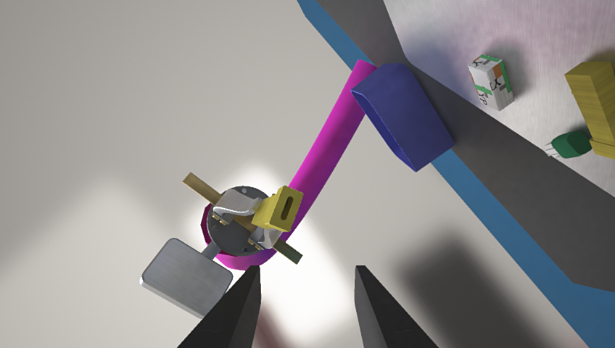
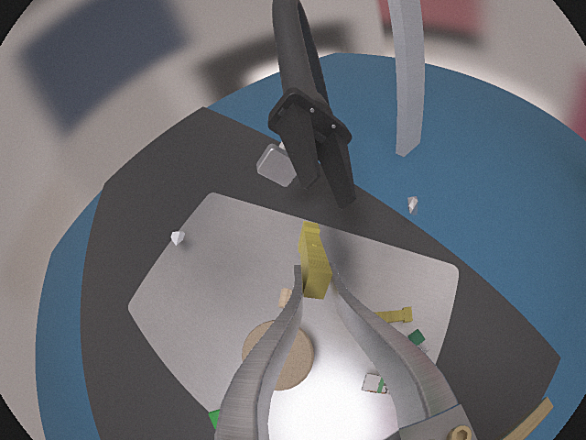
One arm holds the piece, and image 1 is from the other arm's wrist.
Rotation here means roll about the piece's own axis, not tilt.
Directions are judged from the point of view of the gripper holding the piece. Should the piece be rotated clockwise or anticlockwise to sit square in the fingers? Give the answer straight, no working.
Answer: anticlockwise
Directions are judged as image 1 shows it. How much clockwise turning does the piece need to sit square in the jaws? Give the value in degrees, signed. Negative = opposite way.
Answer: 14
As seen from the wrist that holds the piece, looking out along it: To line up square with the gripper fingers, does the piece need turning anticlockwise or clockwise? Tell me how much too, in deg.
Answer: anticlockwise, 14°
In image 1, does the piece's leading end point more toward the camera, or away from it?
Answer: toward
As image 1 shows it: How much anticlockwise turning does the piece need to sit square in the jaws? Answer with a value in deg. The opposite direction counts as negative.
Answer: -14
